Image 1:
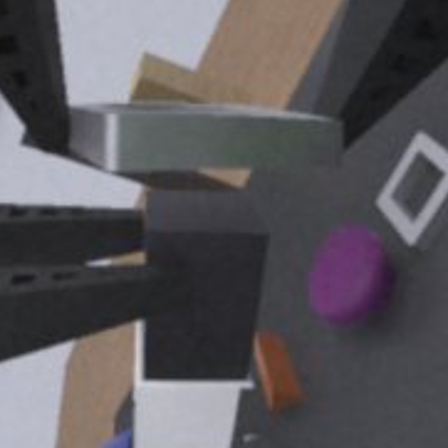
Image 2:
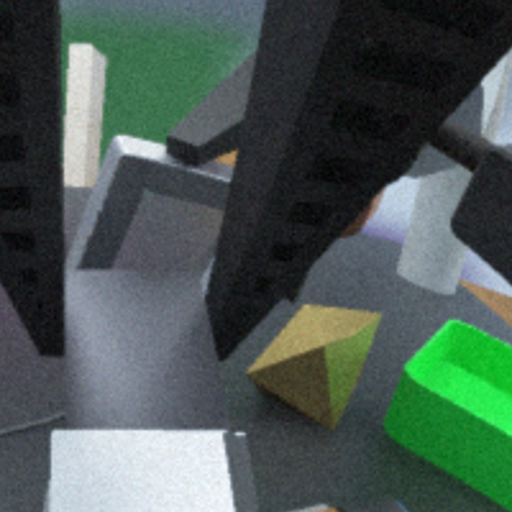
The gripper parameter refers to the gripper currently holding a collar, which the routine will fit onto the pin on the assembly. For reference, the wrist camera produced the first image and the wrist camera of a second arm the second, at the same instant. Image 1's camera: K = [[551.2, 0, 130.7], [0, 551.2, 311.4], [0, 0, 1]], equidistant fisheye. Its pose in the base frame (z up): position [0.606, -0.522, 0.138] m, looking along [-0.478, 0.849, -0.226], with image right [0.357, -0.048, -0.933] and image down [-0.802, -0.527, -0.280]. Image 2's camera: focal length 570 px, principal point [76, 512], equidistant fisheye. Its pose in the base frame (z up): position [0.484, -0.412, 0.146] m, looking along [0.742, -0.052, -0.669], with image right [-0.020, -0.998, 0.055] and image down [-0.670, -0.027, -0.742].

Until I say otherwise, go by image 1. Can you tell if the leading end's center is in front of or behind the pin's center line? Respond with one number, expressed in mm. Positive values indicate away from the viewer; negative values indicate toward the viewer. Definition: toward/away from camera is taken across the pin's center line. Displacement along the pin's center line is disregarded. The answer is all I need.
-11

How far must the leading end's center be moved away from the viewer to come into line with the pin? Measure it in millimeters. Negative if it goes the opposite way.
11

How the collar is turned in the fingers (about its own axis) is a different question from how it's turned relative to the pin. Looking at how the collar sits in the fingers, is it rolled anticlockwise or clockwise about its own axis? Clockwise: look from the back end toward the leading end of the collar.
anticlockwise

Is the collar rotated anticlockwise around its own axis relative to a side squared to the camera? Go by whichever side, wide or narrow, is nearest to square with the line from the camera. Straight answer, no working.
yes

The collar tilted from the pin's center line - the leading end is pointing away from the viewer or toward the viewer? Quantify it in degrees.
toward, 8°

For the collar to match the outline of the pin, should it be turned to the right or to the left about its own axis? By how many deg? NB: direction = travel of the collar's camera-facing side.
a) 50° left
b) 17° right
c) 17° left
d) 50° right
c

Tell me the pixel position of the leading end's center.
[189, 152]

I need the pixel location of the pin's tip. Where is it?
[202, 209]

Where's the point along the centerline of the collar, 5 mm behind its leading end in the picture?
[189, 122]

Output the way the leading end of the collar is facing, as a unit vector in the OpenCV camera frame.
[-0.01, 0.91, 0.40]

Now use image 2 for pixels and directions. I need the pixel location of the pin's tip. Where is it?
[128, 318]

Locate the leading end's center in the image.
[179, 254]

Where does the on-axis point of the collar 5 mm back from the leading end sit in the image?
[172, 239]

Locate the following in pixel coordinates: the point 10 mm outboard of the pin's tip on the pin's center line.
[125, 282]

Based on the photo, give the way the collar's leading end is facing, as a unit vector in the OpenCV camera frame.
[0.14, 0.88, -0.45]

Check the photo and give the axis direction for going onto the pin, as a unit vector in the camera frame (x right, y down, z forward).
[0.00, 0.89, -0.46]

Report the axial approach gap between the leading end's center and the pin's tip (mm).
14 mm

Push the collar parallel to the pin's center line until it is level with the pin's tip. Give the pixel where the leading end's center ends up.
[189, 302]

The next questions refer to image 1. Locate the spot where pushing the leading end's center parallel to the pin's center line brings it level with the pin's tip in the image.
[184, 230]

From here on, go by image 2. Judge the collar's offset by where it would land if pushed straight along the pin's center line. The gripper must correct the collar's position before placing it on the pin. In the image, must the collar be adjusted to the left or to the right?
To the left

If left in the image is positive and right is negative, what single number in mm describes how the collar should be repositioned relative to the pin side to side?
+11 mm
